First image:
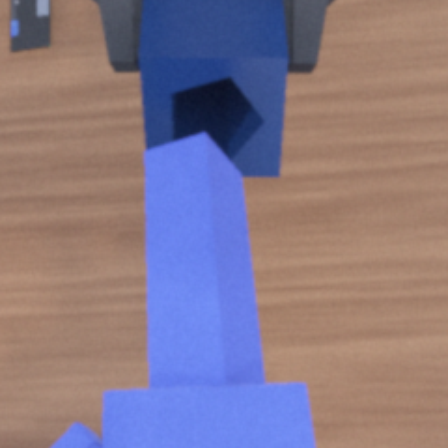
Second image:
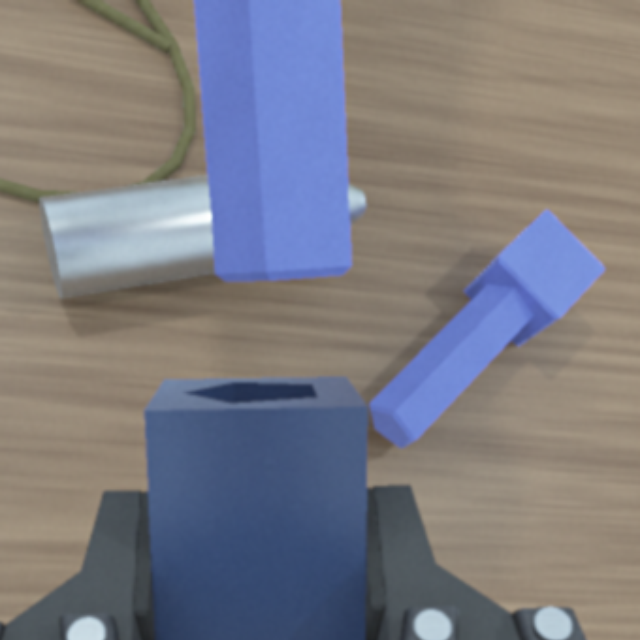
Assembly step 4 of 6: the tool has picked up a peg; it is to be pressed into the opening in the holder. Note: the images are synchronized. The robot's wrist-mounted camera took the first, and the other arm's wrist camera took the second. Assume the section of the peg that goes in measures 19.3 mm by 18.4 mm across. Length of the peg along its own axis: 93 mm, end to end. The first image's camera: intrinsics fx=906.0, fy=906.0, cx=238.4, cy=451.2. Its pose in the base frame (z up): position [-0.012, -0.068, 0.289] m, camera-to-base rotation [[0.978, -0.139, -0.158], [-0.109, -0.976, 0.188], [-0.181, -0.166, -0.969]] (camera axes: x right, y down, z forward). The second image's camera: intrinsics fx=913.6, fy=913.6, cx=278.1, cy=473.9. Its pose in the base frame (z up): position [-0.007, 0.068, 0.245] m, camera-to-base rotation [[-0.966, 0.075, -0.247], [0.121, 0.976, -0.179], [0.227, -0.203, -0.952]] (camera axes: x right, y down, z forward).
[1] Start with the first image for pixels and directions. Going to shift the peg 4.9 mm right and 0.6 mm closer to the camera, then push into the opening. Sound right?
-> No. Tilt the peg's tail end 3 degrees left, pivoting on its tip. Then make that move, and guide it straight in.
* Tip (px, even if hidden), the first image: (189, 172)
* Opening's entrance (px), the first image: (213, 121)
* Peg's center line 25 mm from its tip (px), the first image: (194, 261)
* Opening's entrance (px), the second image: (255, 391)
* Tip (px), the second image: (288, 277)
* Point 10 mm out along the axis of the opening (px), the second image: (254, 320)
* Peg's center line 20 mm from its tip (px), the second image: (279, 125)
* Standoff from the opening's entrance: 15.8 mm
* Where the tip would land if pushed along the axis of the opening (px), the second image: (289, 390)
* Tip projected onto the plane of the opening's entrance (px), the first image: (189, 123)
